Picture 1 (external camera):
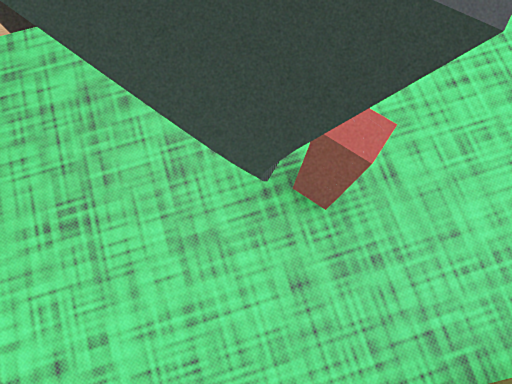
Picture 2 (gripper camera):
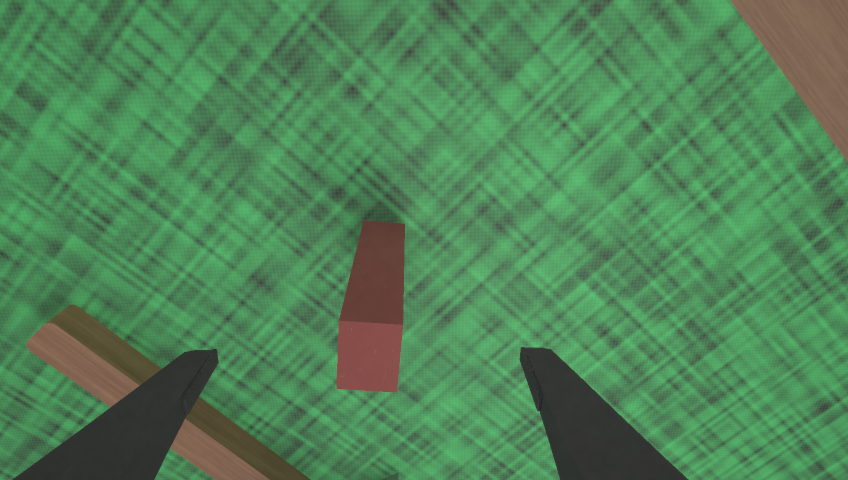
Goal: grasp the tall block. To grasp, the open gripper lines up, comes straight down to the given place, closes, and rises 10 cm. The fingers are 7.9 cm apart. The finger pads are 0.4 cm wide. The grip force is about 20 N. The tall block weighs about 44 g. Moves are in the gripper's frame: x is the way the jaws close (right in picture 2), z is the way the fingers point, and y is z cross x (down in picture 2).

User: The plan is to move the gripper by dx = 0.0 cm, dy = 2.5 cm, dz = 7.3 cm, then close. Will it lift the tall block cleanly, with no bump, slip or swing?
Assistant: Yes.

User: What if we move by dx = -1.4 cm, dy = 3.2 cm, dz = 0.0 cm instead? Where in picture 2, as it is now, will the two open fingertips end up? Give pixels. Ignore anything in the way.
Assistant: (184, 452) and (463, 448)

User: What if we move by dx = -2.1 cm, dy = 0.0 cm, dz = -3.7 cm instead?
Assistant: (39, 467) and (450, 462)
